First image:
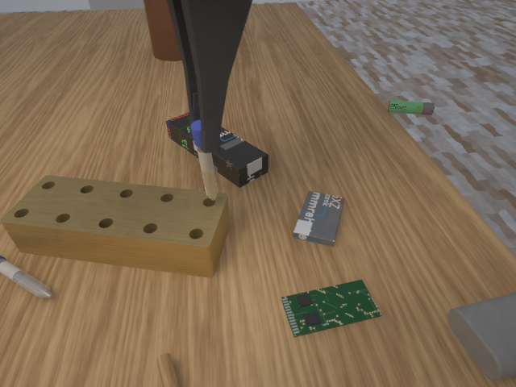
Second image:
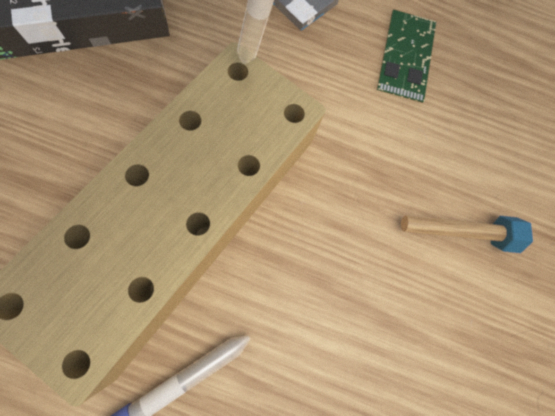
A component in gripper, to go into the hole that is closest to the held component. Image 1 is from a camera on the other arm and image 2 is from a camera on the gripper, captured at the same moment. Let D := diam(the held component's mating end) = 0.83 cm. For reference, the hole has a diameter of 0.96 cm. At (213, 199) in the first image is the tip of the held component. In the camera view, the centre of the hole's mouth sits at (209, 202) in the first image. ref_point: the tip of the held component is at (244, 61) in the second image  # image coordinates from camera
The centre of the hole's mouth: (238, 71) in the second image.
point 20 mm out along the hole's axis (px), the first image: (206, 180)
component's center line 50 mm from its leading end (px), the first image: (203, 149)
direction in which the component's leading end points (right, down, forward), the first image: [0.02, 0.64, 0.77]
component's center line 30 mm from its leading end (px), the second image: (256, 16)
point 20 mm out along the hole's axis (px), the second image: (237, 40)
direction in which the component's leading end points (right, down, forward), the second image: [-0.24, 0.14, 0.96]
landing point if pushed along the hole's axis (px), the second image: (244, 67)
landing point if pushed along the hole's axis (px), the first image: (213, 203)
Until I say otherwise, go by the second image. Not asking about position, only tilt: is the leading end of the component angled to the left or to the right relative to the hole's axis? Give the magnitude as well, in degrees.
left, 8°
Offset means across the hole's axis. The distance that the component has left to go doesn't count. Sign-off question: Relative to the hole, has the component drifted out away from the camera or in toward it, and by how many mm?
Out away from the camera, 2.5 mm
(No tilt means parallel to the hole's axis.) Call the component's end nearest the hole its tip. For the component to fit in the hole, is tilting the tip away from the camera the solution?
No
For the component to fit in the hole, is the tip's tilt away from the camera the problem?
Yes
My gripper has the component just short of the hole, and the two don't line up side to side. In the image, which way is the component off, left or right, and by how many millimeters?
Right, 2.9 mm
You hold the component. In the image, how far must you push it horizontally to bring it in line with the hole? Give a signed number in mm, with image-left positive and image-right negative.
+2.9 mm
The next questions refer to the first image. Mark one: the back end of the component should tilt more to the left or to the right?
right
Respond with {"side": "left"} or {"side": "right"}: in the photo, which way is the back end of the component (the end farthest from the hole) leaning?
{"side": "left"}
